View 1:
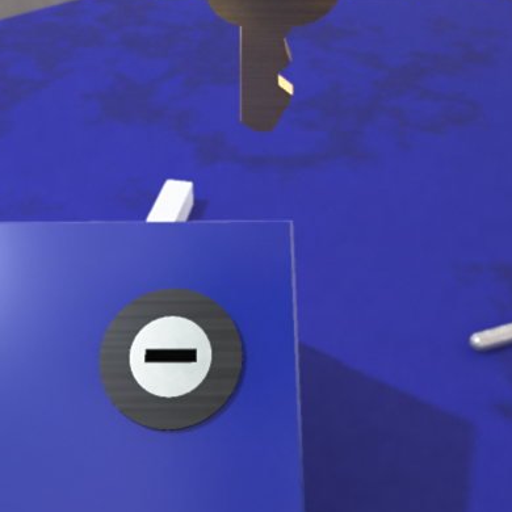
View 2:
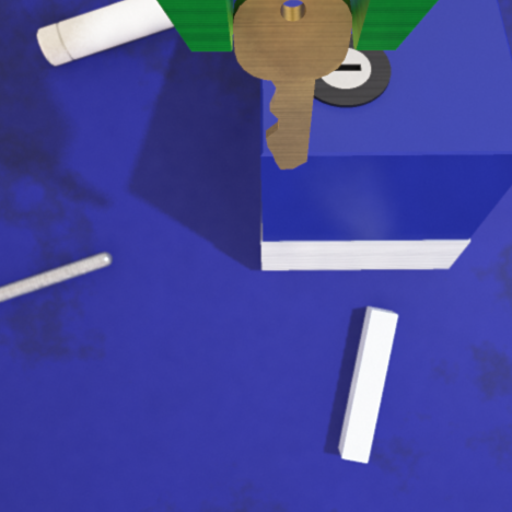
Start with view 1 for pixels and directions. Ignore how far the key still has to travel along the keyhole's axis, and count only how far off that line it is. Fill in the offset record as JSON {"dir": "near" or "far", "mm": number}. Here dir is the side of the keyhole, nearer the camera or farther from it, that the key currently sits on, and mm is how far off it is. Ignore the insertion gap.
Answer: {"dir": "far", "mm": 39.1}

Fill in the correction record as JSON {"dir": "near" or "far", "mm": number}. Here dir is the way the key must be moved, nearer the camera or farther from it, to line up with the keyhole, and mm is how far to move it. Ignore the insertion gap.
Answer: {"dir": "near", "mm": 39.1}

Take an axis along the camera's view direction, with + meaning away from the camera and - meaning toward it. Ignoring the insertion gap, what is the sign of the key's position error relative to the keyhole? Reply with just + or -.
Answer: +

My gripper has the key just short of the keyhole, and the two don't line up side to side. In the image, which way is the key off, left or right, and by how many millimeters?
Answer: Right, 21.3 mm
